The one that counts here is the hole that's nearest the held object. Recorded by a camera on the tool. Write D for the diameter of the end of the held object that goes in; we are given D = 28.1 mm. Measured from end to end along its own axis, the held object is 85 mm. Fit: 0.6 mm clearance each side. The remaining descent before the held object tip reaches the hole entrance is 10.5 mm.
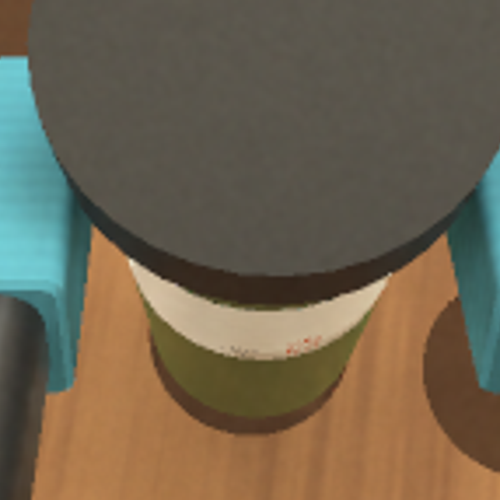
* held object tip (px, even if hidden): (254, 314)
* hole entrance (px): (250, 333)
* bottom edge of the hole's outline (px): (251, 435)
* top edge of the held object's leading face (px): (253, 226)
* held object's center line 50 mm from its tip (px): (262, 199)
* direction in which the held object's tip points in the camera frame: [0.01, 0.34, 0.94]
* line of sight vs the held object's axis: 13 degrees
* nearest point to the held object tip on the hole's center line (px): (254, 316)
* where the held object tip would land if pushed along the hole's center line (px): (250, 331)
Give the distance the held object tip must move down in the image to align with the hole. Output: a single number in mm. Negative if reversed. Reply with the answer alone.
0.3
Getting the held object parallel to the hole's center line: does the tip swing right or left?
left
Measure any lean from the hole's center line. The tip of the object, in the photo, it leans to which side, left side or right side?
right
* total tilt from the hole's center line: 2 degrees
